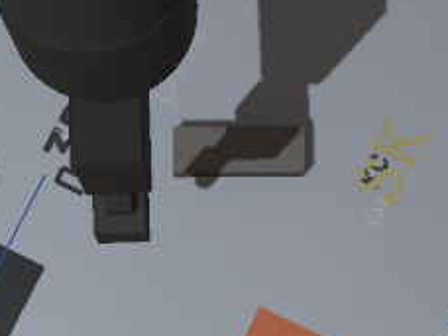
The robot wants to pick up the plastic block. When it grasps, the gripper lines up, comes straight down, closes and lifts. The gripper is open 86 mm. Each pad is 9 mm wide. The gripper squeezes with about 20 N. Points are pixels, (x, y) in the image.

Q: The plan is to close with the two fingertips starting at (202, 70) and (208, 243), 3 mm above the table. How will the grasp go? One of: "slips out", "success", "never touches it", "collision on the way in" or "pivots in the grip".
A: success
